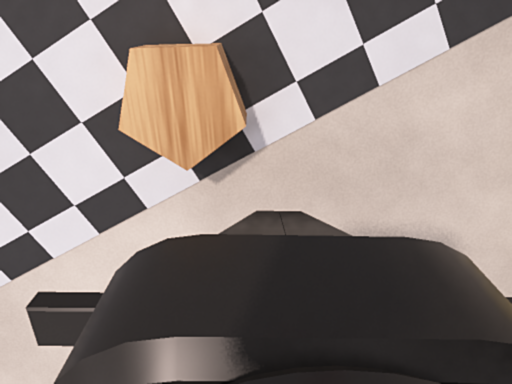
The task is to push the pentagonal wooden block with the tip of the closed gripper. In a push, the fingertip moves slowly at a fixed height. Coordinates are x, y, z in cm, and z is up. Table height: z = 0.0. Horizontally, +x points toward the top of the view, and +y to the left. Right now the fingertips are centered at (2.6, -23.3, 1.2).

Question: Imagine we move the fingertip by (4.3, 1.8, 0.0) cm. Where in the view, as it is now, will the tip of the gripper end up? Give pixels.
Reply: (220, 92)

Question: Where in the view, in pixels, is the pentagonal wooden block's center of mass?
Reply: (184, 101)

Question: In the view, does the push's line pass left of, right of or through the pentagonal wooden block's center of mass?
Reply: Right of it

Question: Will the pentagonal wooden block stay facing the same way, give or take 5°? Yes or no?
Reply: No
